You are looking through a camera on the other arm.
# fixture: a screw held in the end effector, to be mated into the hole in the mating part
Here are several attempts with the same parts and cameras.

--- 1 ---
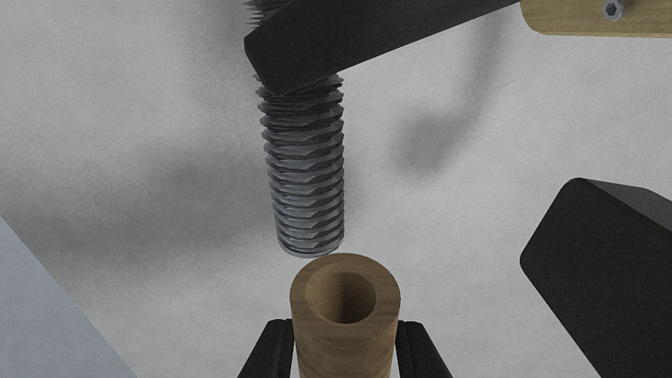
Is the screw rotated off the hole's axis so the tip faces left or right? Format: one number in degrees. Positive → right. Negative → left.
+1

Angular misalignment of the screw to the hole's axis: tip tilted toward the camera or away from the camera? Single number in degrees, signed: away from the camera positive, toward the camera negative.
0

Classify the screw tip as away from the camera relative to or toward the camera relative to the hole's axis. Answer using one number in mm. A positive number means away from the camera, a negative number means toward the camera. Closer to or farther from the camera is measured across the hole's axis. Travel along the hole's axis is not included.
-0.7
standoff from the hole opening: 19.1 mm

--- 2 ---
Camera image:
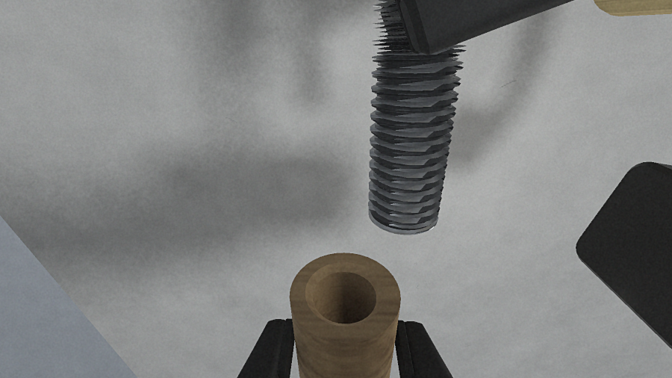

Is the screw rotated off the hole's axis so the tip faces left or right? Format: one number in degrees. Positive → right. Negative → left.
+1

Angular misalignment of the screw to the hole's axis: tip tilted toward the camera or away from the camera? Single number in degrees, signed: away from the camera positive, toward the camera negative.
0

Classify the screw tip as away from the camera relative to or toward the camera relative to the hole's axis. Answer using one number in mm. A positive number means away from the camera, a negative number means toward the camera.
+2.4
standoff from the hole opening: 24.0 mm

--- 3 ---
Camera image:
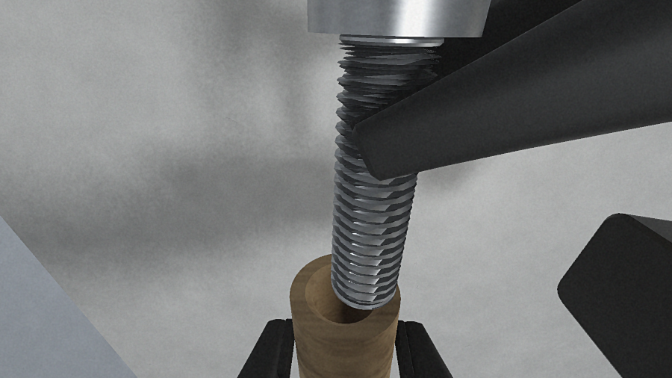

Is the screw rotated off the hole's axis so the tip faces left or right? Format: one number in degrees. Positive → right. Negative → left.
-2

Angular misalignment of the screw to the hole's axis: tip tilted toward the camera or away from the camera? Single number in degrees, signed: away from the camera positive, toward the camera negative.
0

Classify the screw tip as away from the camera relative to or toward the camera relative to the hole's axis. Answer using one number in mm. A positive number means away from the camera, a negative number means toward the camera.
-4.7
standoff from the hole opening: 8.1 mm

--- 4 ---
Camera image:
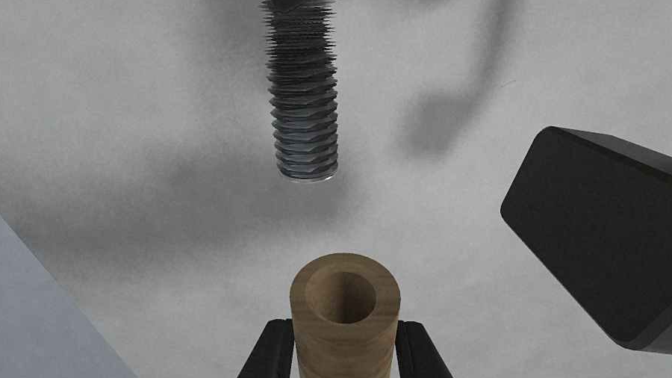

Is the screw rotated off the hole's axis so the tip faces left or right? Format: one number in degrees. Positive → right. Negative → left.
0

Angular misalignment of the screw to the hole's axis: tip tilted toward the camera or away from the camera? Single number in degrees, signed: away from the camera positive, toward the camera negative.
0

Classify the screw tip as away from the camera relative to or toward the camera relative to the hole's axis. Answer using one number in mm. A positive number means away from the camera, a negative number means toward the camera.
+13.1
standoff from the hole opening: 29.8 mm

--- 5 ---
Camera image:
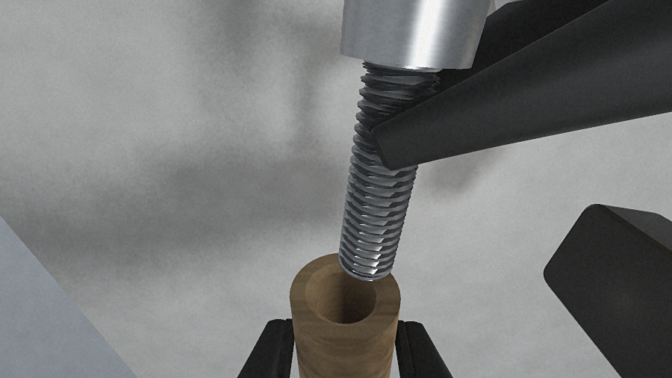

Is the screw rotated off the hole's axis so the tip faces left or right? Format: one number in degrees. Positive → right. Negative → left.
-6

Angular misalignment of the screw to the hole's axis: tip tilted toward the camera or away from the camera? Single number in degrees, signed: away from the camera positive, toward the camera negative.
0

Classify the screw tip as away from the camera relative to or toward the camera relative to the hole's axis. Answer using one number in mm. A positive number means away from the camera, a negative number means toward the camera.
+7.4
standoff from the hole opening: 3.9 mm

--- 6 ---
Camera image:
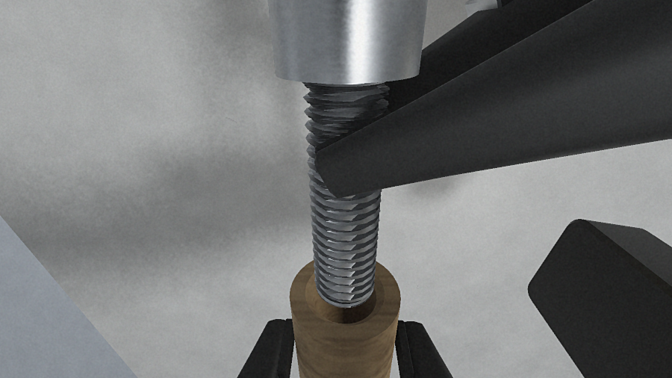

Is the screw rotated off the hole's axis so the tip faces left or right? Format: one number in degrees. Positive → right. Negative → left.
0

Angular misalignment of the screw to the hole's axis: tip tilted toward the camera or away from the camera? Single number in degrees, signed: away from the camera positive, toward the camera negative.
0

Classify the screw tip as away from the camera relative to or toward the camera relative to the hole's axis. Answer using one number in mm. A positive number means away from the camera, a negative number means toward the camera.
0.0
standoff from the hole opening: 2.2 mm

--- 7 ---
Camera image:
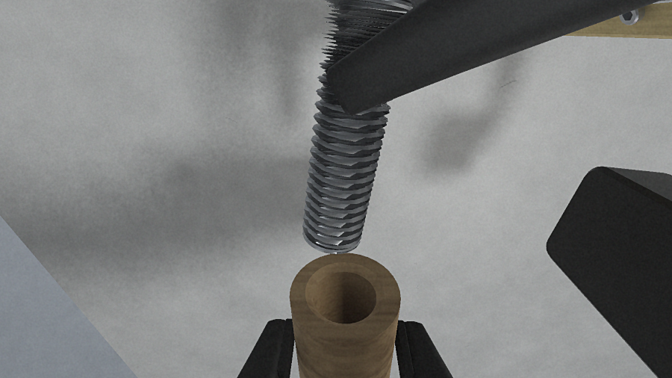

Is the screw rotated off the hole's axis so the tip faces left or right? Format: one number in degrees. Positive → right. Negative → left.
-8

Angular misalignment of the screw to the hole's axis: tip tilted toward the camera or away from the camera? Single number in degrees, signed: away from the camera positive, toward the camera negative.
-1

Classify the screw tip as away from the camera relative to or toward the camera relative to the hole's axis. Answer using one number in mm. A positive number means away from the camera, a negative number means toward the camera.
+5.7
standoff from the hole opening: 14.2 mm

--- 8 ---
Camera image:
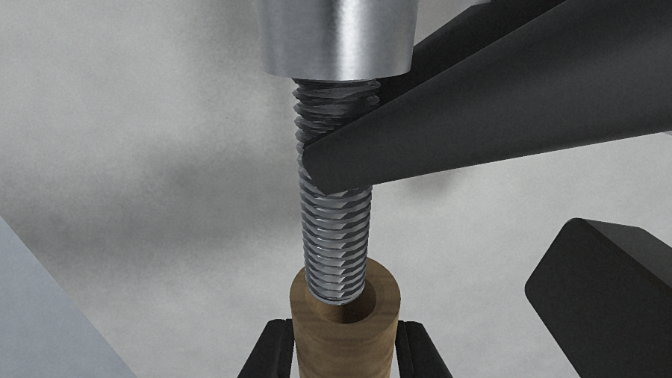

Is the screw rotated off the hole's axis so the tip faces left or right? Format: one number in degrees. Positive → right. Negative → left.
-1

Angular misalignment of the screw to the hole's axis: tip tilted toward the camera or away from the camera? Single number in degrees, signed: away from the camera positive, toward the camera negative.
+1

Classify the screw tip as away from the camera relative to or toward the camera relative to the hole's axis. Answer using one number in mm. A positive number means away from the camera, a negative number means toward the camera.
+0.1
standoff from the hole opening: 3.2 mm
